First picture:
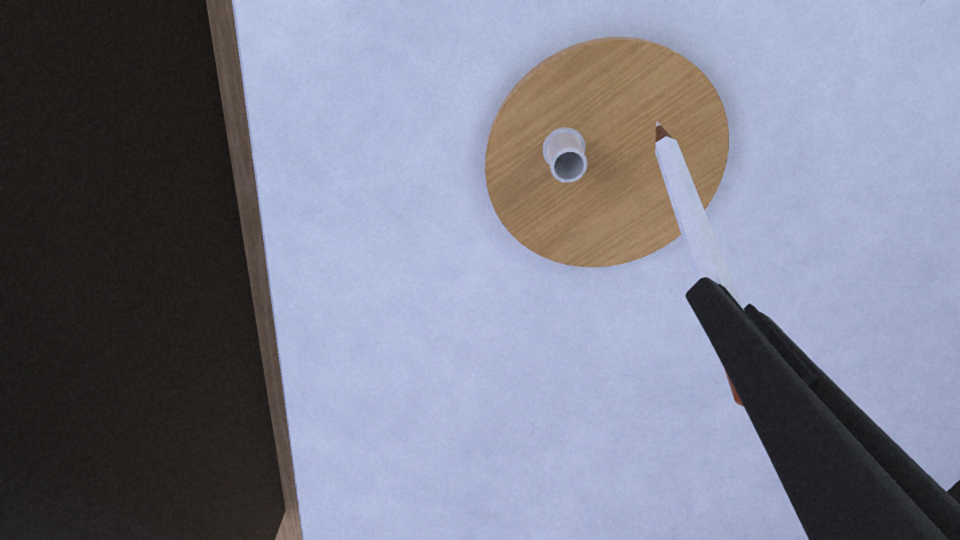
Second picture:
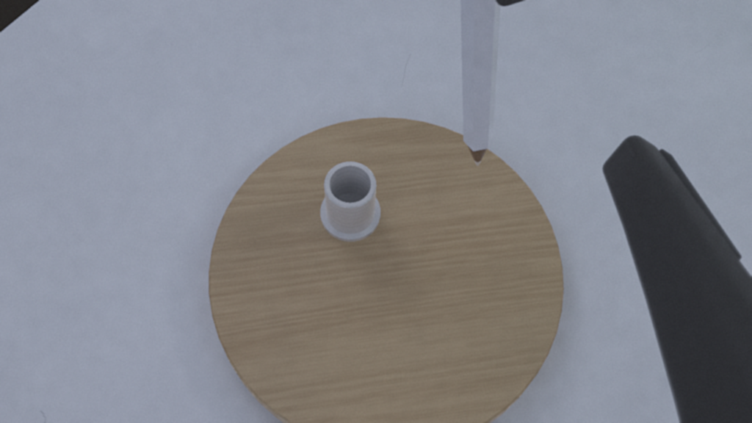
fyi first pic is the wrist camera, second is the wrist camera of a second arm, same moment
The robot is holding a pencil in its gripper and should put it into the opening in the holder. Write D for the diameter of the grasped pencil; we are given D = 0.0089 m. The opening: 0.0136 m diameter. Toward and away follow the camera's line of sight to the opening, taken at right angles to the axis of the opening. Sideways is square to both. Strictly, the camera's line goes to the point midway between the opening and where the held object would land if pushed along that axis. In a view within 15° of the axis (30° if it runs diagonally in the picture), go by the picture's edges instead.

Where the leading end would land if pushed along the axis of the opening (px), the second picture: [473, 178]
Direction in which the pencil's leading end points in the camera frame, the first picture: [0.10, -0.67, 0.74]
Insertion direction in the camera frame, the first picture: [0.05, -0.55, 0.83]
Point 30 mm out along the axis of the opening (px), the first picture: [577, 193]
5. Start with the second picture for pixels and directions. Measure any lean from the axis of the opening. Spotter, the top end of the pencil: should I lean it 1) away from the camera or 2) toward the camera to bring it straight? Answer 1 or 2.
1
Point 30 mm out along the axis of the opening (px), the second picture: [349, 138]
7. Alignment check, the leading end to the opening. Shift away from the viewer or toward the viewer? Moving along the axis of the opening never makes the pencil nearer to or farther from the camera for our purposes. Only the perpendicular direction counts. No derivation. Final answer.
Toward
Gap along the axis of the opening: 10 mm
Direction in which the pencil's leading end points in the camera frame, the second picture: [0.11, 0.33, 0.94]
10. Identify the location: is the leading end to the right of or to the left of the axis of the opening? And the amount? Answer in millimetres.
Right, 40 mm
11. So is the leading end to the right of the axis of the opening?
Yes
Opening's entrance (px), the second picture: [350, 184]
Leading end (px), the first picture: [657, 122]
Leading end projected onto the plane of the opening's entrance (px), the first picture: [651, 115]
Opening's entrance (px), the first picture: [568, 165]
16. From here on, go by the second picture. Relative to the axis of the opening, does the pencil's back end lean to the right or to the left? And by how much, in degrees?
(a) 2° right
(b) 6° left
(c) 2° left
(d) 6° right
b
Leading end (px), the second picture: [477, 164]
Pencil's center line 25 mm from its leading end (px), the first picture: [667, 152]
